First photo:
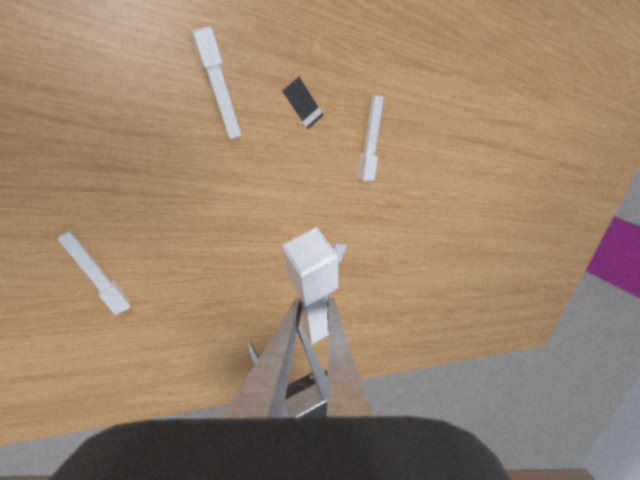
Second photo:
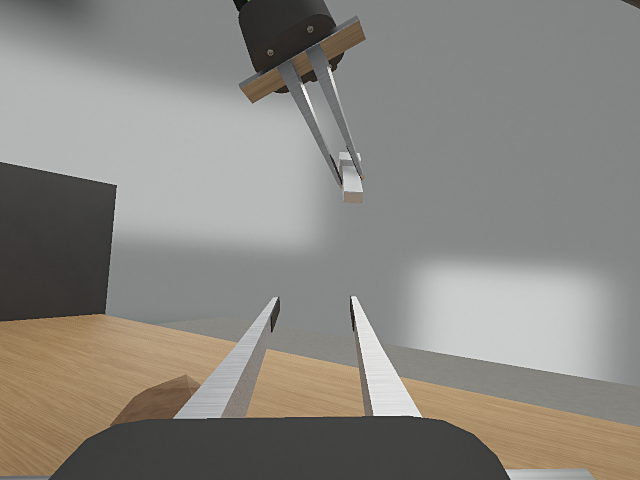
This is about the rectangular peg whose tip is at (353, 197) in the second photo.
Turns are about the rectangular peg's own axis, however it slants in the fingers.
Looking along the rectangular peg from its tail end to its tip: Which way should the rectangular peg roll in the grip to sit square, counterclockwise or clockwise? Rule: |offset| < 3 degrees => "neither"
clockwise
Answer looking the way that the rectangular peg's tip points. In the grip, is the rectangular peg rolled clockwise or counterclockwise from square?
counterclockwise
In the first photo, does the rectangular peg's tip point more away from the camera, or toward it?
away
